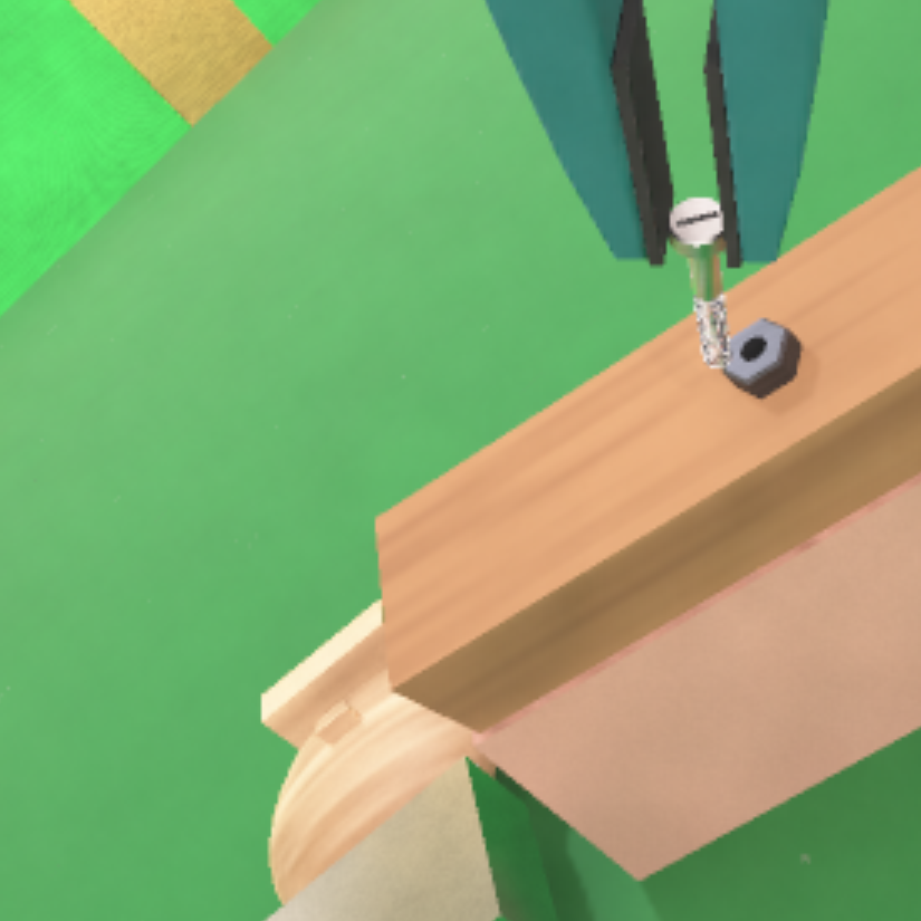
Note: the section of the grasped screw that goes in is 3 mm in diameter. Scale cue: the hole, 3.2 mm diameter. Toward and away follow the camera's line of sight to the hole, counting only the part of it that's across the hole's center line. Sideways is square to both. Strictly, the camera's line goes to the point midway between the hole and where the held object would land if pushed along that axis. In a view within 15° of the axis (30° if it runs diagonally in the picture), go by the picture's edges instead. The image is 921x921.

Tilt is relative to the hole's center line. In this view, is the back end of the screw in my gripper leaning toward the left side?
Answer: No
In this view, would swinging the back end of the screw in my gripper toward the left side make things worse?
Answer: No
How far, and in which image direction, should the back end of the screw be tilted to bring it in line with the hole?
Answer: 21° to the left
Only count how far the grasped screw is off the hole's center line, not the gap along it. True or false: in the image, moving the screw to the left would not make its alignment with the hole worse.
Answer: False
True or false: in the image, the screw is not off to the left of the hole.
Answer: False
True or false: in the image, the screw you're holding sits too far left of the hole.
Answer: True
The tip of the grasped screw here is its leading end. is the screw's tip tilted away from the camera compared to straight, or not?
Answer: yes
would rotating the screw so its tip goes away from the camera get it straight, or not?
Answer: no
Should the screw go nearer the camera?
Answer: No
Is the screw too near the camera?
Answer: Yes
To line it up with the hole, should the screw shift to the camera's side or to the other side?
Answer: the other side
